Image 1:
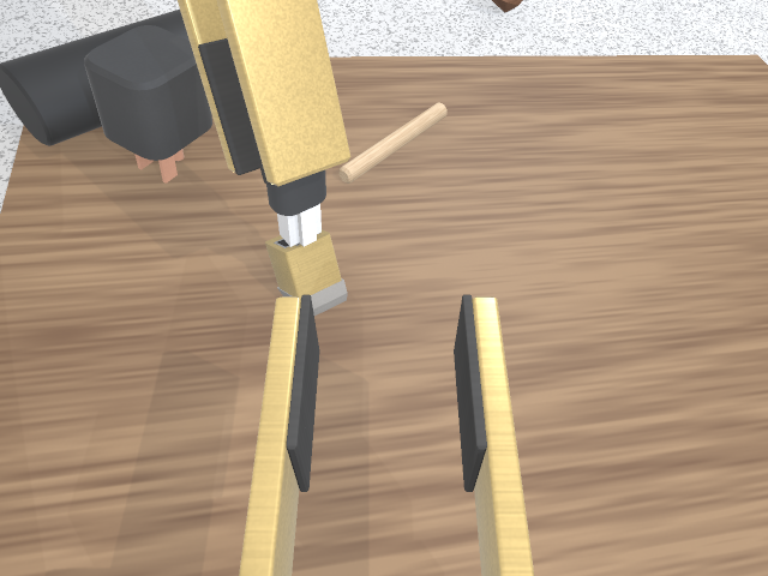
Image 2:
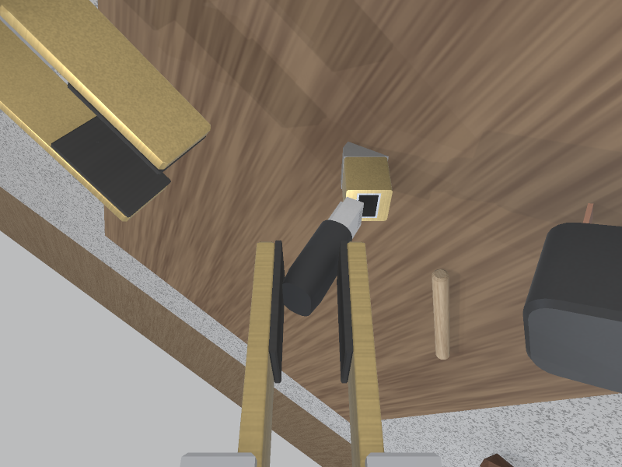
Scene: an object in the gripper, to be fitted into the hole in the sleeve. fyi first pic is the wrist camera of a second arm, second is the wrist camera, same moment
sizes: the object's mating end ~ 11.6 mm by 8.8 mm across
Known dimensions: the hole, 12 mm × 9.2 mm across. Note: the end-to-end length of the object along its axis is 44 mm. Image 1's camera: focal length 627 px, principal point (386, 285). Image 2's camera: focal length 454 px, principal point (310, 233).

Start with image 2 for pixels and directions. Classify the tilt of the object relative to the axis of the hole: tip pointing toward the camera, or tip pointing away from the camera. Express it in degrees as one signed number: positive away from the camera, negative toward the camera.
8
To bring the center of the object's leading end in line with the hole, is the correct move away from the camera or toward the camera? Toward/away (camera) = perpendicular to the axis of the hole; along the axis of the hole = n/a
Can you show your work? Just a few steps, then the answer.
Image 2: tip at (354, 210), hole at (367, 206)
Image 1: tip at (300, 233), hole at (297, 237)
Let g be the gap along the axis, d the offset away from image 2's camera, and s the offset to the right in image 2
s ≈ -4.9 mm
In image 2 it looks 1.2 mm out along the axis: 0.75 g + 0.67 d + 0.01 s = 1.2
In image 1 it looks 1.5 mm across the axis (right is positive): 0.86 d - 0.51 s = 1.5
Solving: g = 2.7 mm, d = -1.2 mm
Answer: away
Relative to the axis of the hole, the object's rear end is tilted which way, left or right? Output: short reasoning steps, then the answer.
Tip at (354, 210)
30 mm back along its center line: (316, 269)
If it were straight, that would be at (359, 280)
The difference has a component of 42.2 px left
At about 3.1 px/mm, that's 42.2 / 3.1 = 13.6 mm
Its rear end leans asin(13.6 / 30) = 27° that way, so its tip points right
Answer: left
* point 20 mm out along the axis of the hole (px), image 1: (280, 179)
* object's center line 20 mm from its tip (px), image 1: (296, 186)
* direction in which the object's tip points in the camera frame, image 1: [-0.05, 0.63, 0.77]
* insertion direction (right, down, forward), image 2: [0.00, -0.78, 0.62]
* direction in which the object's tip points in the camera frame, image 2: [0.47, -0.66, 0.59]
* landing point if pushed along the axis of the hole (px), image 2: (353, 205)
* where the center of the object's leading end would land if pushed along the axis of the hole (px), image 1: (303, 241)
